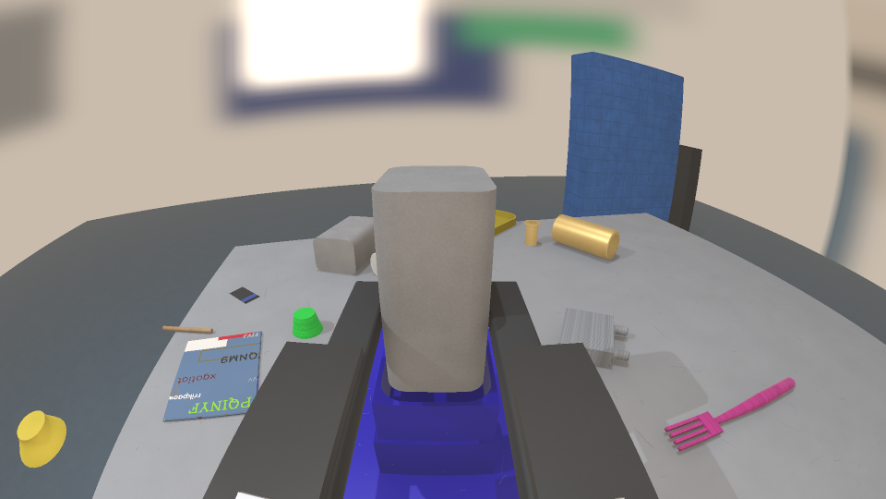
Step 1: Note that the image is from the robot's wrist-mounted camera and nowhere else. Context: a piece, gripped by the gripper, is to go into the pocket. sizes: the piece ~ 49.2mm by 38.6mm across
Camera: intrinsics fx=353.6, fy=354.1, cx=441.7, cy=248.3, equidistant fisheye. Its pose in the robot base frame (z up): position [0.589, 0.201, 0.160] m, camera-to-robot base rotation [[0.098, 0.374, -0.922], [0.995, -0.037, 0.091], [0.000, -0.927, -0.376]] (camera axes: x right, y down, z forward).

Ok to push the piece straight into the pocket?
Yes. It's lined up and straight, so push it straight in.

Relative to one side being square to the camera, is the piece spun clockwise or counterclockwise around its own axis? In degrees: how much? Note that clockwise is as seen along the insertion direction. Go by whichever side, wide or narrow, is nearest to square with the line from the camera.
1° clockwise

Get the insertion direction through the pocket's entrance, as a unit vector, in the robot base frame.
[0.00, 0.00, -1.00]

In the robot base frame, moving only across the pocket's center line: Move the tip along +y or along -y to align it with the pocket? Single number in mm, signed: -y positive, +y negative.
0.0

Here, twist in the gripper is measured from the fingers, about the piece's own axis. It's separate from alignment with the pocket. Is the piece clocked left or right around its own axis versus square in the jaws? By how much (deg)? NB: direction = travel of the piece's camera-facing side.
0°

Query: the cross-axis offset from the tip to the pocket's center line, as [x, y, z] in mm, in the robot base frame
[0.0, 0.0, 0.0]
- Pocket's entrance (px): (436, 357)
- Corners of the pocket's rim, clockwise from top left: (393, 322), (481, 322), (494, 401), (377, 400)
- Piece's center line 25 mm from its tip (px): (435, 305)
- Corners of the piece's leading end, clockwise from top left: (398, 322), (475, 322), (485, 391), (386, 390)
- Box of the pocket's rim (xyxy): [377, 322, 494, 401]
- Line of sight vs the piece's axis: 51°
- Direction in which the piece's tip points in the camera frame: [0.00, 0.93, 0.38]
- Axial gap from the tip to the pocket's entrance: 2.4 mm
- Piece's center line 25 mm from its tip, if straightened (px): (435, 305)
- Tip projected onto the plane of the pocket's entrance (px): (436, 357)
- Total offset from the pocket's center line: 0.0 mm
